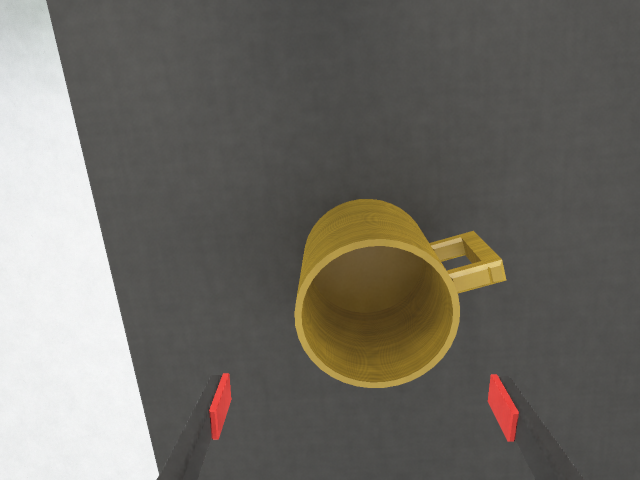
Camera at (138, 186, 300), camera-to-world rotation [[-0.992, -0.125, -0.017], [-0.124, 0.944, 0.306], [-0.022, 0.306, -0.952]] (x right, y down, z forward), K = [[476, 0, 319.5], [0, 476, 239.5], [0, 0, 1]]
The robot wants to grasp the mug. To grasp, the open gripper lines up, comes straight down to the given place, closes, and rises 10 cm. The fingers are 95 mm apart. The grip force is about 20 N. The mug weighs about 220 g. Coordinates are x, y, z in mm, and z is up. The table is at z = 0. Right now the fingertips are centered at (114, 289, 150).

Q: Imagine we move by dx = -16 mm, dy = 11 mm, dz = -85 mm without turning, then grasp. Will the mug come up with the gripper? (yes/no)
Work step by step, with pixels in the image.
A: Open fingertips: (289, 314) and (463, 315)
Their height above the table: 65 mm
Way in: clear.
The fingers overlap it by 20 mm from their tips.
Width at the pads: 81 mm
Once gripped, the pads press on it about 10° from head-on.
Weight: about 220 g
Center of mass: (378, 276), 13 mm horizontally from the middle of where it's gripped
The pads can hold that.
Answer: yes

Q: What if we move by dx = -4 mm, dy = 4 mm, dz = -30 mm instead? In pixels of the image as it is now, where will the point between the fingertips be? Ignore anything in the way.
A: (361, 353)

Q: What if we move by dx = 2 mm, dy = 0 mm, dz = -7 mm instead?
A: (353, 374)

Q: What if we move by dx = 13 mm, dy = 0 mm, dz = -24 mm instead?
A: (324, 348)

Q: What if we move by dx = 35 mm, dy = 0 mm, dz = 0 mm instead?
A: (264, 375)

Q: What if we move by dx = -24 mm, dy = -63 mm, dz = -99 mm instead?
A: (412, 177)

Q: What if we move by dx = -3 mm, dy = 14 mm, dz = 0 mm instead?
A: (359, 420)

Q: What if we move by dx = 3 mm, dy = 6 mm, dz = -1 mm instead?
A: (348, 397)
